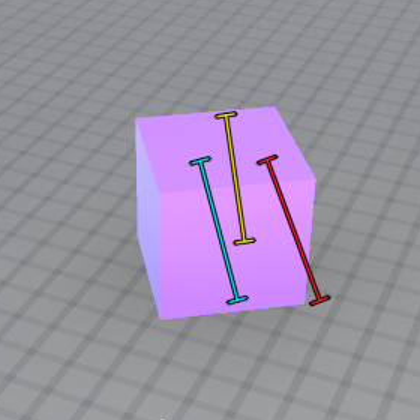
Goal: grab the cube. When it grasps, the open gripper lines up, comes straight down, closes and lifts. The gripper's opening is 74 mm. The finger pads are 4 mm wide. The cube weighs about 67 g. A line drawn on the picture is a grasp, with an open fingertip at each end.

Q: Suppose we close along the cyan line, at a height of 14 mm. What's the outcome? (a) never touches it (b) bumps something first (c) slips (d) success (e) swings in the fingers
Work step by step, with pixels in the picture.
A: Open fingertips: (200, 160) and (237, 300)
Way in: clear.
The fingers overlap it by 29 mm from their tips.
Width at the pads: 42 mm
Once gripped, the pads press on it head-on.
Weight: about 67 g
Center of mass: (219, 210), 0 mm horizontally from the middle of where it's gripped
The pads can hold that.
Answer: d
